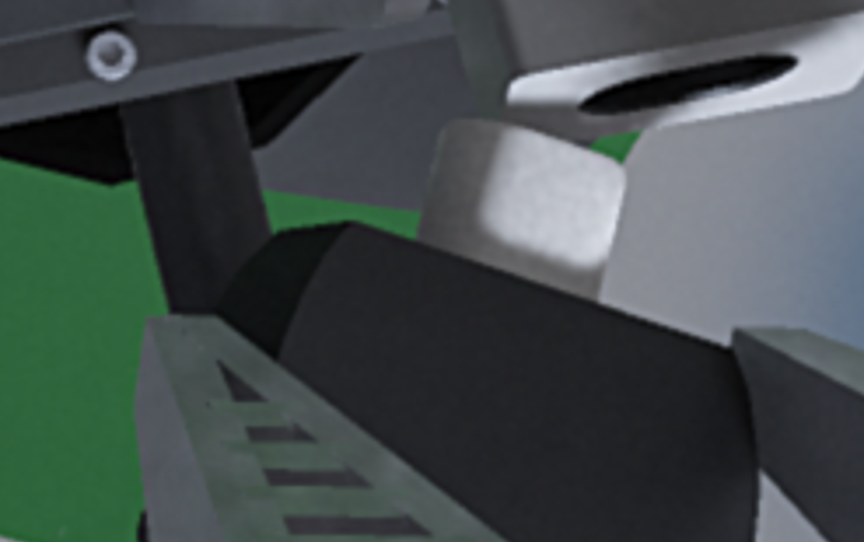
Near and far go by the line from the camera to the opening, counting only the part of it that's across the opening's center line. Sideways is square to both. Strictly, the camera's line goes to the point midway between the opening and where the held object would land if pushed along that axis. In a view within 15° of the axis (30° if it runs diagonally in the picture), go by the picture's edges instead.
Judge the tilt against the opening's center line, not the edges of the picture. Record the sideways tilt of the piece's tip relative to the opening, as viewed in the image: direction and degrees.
Right, 26°

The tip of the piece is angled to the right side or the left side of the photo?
It is angled to the right side.

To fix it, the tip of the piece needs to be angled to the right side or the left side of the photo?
It needs to be angled to the left side.

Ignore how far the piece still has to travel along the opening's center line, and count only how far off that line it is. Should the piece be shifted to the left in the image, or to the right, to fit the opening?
It should be shifted to the right.

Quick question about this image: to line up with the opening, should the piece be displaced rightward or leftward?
It should be displaced rightward.

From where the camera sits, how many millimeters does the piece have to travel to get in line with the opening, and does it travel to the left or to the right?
8.8 mm, to the right
